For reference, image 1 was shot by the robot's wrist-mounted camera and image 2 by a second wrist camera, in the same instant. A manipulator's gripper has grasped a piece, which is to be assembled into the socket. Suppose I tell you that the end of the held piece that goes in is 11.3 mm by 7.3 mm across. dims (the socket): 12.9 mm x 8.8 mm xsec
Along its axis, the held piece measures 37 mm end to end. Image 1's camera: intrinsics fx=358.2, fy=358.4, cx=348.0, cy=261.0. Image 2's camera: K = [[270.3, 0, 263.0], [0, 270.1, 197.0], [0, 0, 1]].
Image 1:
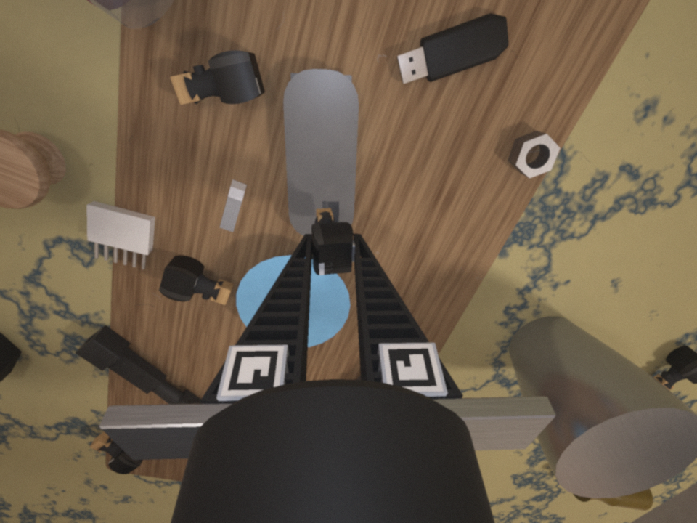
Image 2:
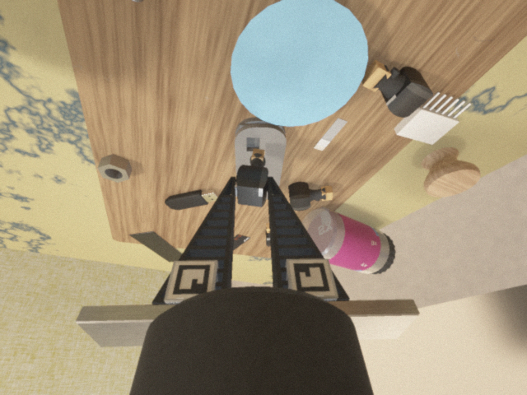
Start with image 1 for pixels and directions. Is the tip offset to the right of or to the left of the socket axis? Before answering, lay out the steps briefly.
Tip at x=323, y=218, socket at x=330, y=213
Gap along the axis ≈ 9.0 mm
Pushed straight in, it lands at x=323, y=211
Its miss has a component of 7.0 px left
Scale that way ≈ 1.89 px/mm
Offset = 7.0 / 1.89 = 3.7 mm
Answer: left
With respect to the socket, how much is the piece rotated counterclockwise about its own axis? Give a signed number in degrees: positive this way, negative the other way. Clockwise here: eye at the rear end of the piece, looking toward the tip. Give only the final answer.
1
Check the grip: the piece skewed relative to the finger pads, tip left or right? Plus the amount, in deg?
left, 9 degrees
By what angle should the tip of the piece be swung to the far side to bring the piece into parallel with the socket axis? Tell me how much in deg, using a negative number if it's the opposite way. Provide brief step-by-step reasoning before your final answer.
Tip at x=323, y=218
30 mm back along its center line: x=332, y=250
If it were straight, that would be at x=321, y=243
The difference has a component of 7.0 px to the far side
At about 2.05 px/mm, that's 7.0 / 2.05 = 3.4 mm
Its rear end leans asin(3.4 / 30) = 7° that way, so its tip points to the near side
Answer: 7
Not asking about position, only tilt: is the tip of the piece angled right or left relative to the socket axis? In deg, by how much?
left, 10 degrees
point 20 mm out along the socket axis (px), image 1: x=330, y=227
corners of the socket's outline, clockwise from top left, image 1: x=322, y=201, x=339, y=201, x=338, y=224, x=322, y=224
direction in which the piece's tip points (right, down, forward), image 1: [-0.20, -0.57, 0.79]
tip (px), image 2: x=259, y=155
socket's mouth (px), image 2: x=253, y=144
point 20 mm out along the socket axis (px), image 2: x=253, y=167
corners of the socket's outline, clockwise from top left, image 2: x=246, y=137, x=260, y=137, x=259, y=151, x=246, y=151
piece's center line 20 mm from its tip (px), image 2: x=254, y=176
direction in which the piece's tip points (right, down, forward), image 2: [0.13, -0.74, 0.65]
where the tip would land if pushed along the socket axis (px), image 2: x=258, y=145
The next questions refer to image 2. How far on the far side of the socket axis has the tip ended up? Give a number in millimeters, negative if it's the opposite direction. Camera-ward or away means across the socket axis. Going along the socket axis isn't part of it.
0.8
